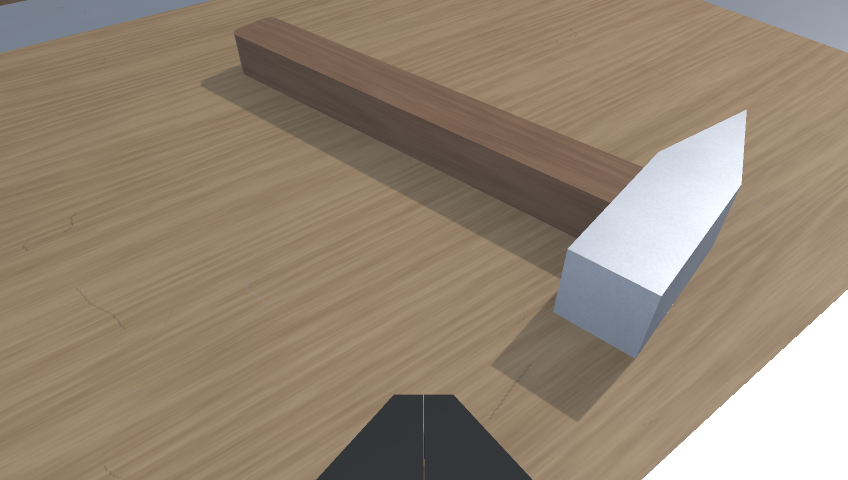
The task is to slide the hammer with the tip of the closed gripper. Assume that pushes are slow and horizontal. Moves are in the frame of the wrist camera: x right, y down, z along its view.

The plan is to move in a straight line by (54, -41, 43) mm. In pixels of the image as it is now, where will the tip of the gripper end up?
(605, 243)

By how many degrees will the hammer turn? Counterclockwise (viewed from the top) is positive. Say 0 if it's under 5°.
0
